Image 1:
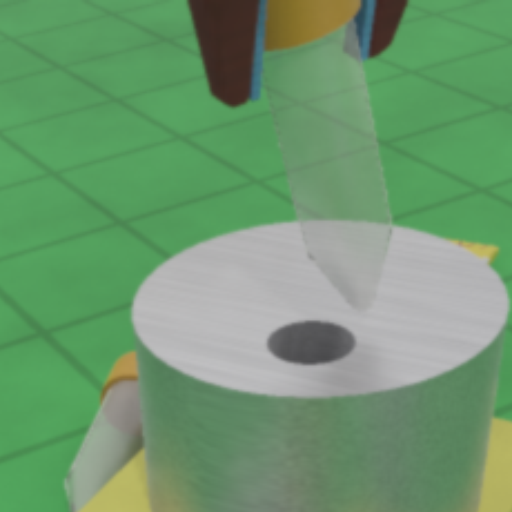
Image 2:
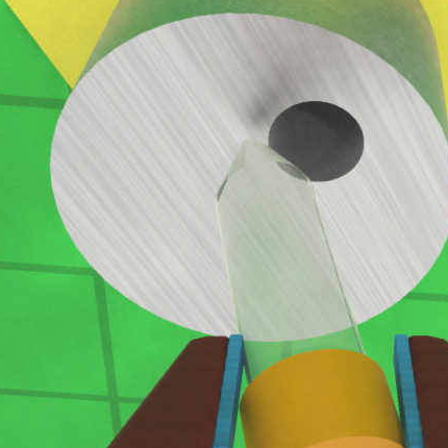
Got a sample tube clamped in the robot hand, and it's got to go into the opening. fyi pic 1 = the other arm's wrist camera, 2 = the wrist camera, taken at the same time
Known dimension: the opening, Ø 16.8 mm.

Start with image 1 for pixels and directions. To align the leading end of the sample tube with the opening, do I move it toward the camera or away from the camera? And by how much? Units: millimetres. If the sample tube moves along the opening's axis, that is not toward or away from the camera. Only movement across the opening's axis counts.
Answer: 5.3 mm toward
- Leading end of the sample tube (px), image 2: (251, 147)
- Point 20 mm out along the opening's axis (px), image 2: (310, 212)
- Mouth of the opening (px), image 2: (316, 142)
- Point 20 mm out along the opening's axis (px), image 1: (313, 240)
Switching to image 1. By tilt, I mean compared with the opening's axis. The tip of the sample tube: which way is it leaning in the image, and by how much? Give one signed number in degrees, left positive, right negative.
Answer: -13°
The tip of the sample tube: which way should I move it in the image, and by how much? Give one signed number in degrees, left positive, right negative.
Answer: 13°
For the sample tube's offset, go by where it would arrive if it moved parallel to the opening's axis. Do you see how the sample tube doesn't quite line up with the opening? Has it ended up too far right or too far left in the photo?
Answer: It's ended up too far right.
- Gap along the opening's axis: 4.8 mm
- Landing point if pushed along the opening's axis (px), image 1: (361, 328)
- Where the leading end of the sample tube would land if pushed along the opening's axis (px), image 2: (254, 131)
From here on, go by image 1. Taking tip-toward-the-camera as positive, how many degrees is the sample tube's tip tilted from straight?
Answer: -6 degrees
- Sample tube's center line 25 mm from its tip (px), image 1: (336, 182)
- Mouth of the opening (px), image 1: (311, 342)
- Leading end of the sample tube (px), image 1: (363, 304)
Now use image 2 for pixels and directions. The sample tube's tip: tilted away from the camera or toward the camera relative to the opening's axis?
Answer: Toward
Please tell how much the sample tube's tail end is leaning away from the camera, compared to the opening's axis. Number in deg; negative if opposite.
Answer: +2
